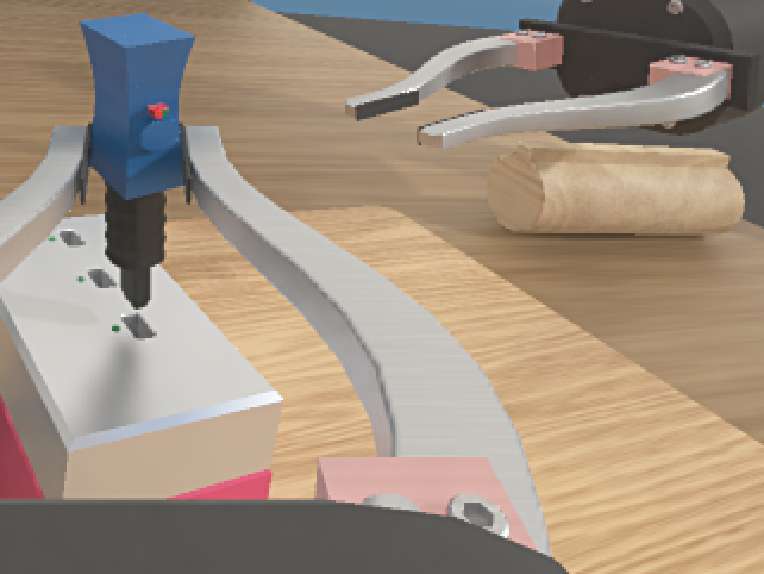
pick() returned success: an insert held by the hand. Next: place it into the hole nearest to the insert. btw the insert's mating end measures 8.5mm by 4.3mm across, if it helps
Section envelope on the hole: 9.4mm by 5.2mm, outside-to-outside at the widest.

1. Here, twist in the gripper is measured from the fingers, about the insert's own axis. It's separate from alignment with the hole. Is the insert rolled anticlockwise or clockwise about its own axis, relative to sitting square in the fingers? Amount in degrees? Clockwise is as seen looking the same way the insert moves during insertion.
28° anticlockwise
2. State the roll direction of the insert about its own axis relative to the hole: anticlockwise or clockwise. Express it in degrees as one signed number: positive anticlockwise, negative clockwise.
+2
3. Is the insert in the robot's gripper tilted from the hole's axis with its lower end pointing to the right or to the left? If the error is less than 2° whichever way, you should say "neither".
Right
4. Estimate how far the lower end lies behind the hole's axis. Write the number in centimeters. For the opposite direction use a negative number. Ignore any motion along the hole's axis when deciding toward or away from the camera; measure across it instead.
0.0
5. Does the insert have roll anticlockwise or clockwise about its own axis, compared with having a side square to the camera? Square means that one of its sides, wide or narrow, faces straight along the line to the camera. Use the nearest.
Anticlockwise
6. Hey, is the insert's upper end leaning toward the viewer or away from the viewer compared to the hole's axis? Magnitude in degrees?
4° toward
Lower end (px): (135, 301)
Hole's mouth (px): (138, 325)
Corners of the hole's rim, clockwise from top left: (119, 315), (139, 312), (157, 335), (137, 339)
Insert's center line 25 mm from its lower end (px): (135, 204)
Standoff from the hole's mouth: 0.6 cm
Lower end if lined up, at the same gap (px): (141, 303)
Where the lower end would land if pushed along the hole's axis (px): (132, 323)
